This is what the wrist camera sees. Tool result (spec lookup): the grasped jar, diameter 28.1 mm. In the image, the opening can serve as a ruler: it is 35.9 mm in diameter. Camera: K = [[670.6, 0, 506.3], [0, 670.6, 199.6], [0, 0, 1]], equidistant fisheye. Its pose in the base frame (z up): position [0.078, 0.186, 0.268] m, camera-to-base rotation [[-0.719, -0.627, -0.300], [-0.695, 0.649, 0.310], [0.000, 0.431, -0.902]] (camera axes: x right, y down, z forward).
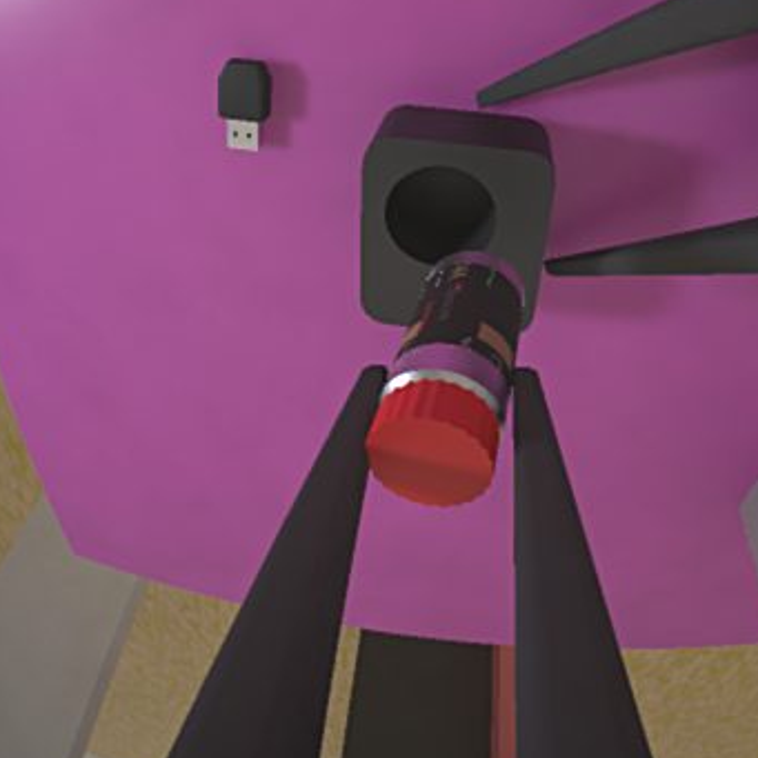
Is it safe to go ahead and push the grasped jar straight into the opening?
No. Tilt the grasped jar's tail end 6° right, pivoting on its leading end. Move the grasped jar 13 mm left and 7 mm toward the camera. Then guide it straight in.
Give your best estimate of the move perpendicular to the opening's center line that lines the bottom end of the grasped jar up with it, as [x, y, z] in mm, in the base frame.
[14.8, 2.4, 0.0]
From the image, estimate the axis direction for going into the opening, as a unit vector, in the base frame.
[0.00, 0.00, -1.00]
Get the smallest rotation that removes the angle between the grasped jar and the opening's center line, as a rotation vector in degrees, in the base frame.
[3, -5, 0]
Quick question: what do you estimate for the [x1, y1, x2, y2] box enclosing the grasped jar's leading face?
[434, 254, 518, 326]
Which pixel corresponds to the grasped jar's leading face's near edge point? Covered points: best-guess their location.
[481, 255]
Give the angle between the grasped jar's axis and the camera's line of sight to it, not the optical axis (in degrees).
33°
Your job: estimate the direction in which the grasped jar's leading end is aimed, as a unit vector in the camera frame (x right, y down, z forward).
[0.10, -0.40, 0.91]
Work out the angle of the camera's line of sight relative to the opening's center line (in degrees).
28°
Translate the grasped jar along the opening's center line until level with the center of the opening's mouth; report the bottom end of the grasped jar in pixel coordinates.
[479, 241]
